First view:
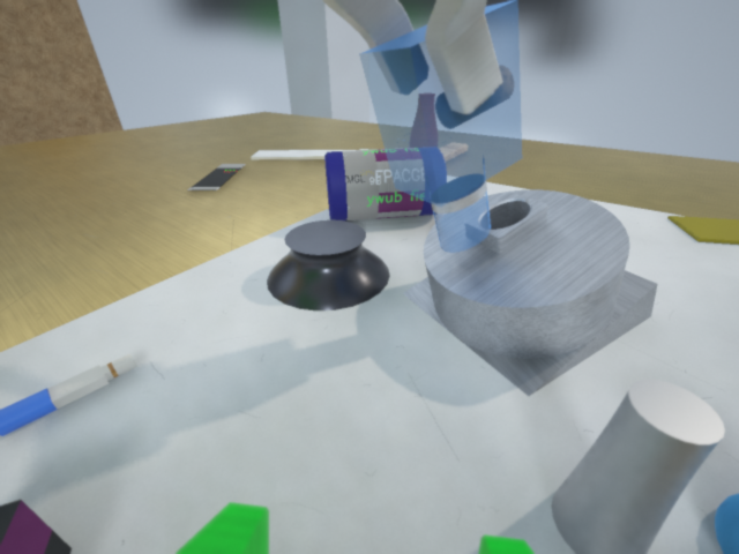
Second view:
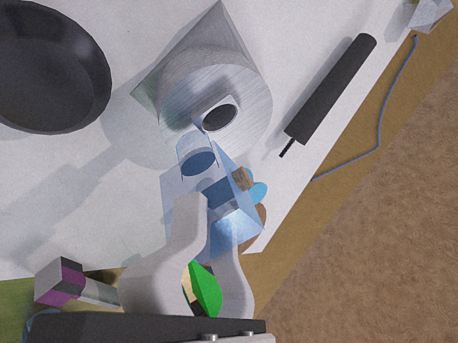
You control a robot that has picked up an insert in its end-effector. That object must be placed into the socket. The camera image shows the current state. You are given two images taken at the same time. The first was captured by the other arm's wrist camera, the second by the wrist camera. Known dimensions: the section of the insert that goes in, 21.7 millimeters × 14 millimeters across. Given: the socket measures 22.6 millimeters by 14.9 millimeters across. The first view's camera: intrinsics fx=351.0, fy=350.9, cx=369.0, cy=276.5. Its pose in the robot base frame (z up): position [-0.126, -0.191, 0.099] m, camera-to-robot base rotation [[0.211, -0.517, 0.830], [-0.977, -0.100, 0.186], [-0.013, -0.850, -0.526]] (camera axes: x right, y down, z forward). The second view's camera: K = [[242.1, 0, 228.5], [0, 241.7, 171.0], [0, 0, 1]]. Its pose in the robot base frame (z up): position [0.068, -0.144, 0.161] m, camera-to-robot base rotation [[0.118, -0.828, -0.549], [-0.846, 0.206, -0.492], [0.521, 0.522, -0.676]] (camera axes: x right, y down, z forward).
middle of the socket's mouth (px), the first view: (505, 213)
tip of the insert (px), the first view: (465, 237)
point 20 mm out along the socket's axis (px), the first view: (503, 166)
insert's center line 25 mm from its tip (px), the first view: (456, 177)
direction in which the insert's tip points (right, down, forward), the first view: [0.29, 0.75, 0.60]
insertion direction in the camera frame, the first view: [0.27, 0.73, 0.63]
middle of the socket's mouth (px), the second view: (219, 118)
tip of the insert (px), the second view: (191, 141)
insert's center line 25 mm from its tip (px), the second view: (199, 169)
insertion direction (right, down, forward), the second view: [-0.29, -0.71, 0.64]
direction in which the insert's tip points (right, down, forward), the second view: [-0.27, -0.69, 0.67]
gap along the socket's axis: 1.2 mm
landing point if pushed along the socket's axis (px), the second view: (191, 139)
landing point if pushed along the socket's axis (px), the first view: (465, 240)
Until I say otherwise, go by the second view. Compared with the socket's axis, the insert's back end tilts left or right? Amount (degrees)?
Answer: 1° left
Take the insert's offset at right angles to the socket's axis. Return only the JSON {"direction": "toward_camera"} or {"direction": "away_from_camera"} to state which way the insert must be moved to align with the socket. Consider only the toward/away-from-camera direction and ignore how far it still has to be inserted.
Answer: {"direction": "toward_camera"}
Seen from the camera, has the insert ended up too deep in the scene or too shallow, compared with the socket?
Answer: Too deep
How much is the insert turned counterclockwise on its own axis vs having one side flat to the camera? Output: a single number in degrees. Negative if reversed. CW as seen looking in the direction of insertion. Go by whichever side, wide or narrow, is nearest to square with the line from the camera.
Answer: 25
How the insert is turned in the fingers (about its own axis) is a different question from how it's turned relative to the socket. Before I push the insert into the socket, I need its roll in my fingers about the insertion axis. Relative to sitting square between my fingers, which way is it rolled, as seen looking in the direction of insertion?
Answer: Counterclockwise
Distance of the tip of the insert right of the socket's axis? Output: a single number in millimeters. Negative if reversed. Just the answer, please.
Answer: -20.2
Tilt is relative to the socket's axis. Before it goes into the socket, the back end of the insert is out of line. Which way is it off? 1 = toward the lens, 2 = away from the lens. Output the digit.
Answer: 1
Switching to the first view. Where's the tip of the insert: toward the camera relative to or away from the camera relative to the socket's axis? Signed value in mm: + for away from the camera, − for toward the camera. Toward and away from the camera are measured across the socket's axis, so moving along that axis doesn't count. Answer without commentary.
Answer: -15.3
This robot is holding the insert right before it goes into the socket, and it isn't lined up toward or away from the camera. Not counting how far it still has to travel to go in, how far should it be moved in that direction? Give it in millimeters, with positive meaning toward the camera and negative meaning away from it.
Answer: -15.3 mm
